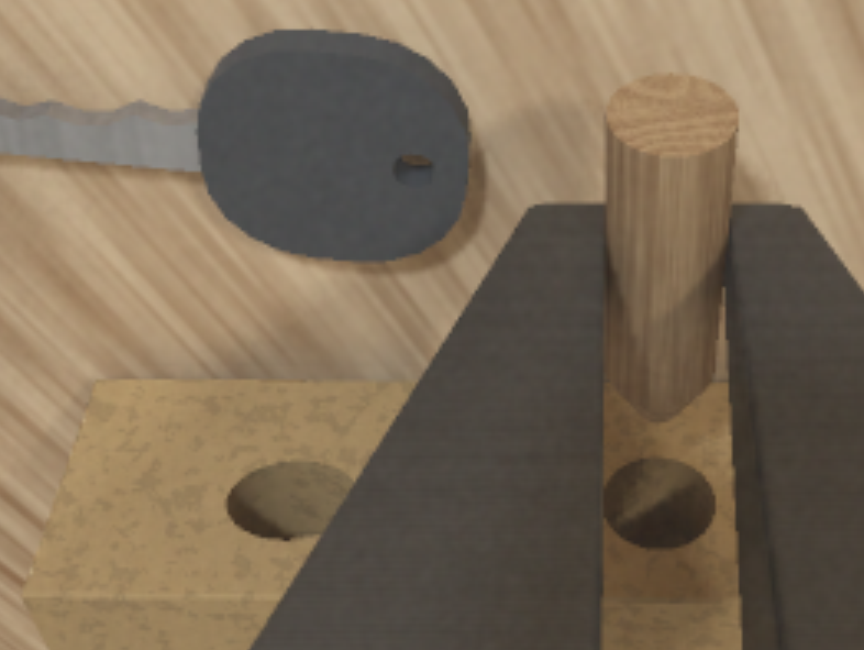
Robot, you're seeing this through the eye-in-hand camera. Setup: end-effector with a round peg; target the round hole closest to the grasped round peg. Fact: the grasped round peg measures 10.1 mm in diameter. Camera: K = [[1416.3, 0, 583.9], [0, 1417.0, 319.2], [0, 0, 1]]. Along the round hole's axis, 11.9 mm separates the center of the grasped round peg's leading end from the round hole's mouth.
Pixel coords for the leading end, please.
(657, 407)
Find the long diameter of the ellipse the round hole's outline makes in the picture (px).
115 px
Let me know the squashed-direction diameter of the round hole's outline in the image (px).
92 px
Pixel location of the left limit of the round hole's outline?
(601, 499)
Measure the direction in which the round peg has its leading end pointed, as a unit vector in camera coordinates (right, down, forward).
[0.00, 0.69, 0.73]
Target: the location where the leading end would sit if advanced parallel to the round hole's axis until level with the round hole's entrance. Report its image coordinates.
(654, 485)
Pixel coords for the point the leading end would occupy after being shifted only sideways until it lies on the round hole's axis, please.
(662, 424)
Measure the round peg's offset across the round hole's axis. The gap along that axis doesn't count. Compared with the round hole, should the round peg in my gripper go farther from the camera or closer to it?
It should go closer to the camera.
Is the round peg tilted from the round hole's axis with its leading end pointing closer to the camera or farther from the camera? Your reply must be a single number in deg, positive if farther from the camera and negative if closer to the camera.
1
